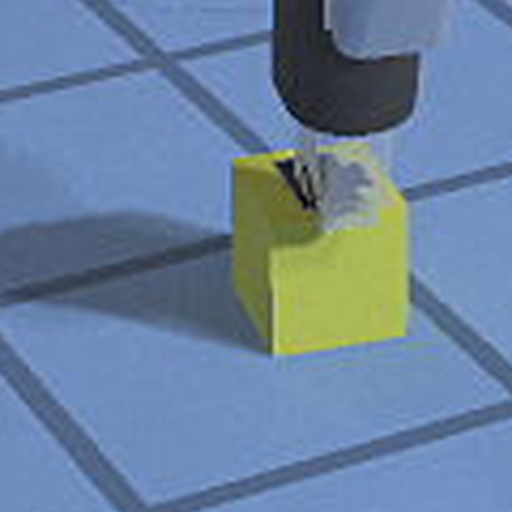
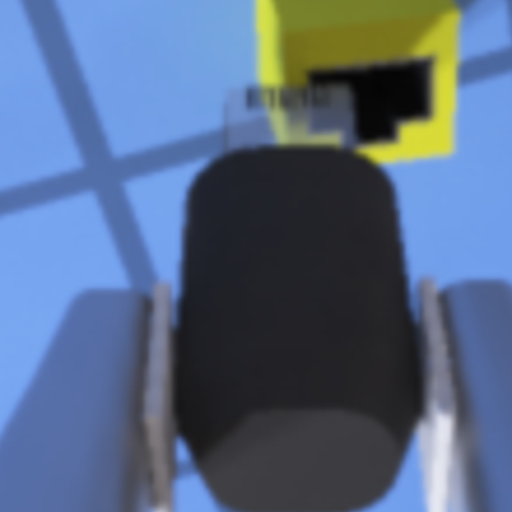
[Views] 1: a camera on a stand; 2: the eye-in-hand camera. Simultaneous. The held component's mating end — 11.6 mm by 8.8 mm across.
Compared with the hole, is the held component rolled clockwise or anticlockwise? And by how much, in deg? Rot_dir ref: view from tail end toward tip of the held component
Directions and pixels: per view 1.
clockwise, 1°
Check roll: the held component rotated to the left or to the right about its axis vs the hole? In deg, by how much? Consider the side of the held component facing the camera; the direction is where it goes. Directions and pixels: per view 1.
left, 1°
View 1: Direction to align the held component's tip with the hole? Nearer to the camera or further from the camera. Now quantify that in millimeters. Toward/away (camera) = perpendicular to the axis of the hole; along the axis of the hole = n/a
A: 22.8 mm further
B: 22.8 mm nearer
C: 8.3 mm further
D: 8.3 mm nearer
C
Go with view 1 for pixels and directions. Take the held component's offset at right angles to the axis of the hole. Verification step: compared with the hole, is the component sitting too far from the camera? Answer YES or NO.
NO
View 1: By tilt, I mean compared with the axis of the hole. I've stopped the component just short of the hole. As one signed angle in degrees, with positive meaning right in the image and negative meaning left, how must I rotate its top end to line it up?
-3°
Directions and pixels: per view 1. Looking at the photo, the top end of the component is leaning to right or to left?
right
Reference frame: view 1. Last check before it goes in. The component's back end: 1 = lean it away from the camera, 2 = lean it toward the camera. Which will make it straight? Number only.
1
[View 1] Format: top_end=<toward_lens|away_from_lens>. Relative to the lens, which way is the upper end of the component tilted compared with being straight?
top_end=toward_lens
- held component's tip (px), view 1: (336, 199)
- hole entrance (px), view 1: (317, 181)
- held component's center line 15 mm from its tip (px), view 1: (342, 90)
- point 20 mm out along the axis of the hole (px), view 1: (316, 24)
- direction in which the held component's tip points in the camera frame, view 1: [-0.07, 0.73, 0.68]
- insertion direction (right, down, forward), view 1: [-0.02, 0.83, 0.56]
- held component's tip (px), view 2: (287, 114)
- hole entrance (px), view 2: (371, 95)
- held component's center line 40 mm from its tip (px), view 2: (298, 425)
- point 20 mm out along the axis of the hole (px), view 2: (423, 219)
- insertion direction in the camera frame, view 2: [-0.17, -0.58, 0.80]
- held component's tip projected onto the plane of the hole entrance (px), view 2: (284, 102)
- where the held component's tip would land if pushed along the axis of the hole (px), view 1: (336, 216)
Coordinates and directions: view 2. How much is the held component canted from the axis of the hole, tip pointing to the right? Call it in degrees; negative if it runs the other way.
+9
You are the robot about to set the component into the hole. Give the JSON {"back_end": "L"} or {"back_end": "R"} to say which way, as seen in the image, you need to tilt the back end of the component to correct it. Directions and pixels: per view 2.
{"back_end": "R"}
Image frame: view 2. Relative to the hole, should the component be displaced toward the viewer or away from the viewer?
Away from the viewer
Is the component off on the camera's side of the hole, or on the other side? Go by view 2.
the camera's side
